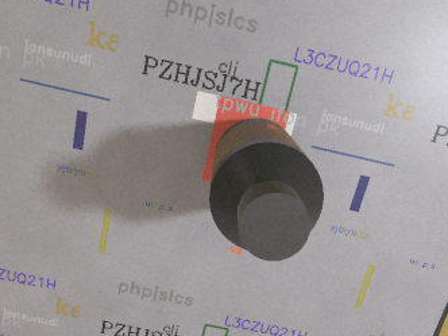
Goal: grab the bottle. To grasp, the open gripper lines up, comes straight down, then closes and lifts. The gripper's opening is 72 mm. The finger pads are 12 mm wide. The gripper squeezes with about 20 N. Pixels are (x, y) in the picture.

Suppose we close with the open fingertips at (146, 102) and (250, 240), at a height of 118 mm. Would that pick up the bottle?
No.
